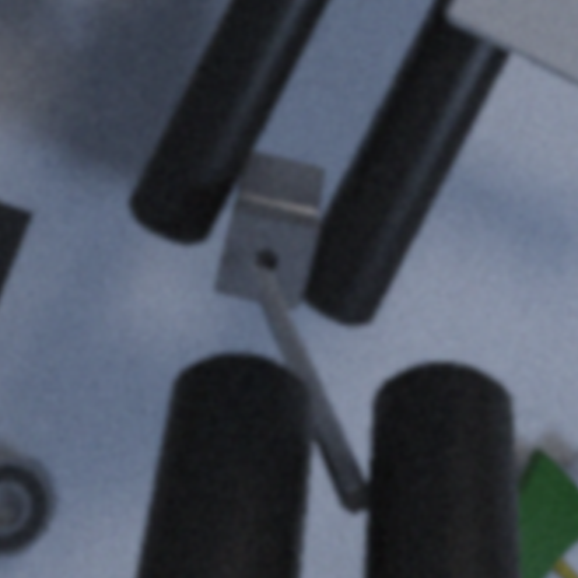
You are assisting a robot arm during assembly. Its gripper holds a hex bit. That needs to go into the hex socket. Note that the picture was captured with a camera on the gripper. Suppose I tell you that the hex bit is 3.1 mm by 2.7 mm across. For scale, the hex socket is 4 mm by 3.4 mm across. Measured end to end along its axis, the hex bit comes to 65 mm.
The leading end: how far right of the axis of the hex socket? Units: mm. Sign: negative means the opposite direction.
-0.2
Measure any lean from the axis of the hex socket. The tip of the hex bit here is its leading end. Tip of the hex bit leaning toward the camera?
No
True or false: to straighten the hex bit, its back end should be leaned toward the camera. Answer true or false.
false
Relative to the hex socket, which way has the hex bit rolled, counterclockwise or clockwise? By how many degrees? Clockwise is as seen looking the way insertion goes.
Can't tell exactly from this view: probably between 33 deg clockwise and 9 deg counterclockwise. A closer look or another angle would help.
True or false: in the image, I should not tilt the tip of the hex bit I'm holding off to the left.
True
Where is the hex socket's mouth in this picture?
(265, 261)
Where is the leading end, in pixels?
(261, 276)
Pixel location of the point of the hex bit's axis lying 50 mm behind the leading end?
(327, 431)
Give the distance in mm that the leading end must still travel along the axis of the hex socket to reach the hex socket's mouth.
4.9 mm
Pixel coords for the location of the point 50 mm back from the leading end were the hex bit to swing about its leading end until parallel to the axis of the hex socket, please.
(215, 511)
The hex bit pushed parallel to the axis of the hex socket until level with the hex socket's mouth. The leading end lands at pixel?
(264, 260)
